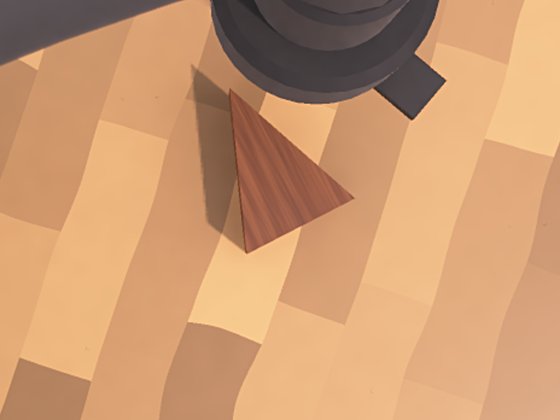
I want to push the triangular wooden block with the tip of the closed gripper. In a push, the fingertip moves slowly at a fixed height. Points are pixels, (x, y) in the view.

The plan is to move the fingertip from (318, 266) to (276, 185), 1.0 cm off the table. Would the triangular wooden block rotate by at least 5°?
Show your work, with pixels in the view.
In the view, it goes mostly up.
The center of mass is at (275, 181).
The push's line passes through the center of mass.
Pushing up, through the center of mass, slides it with almost no turn.
Answer: No.
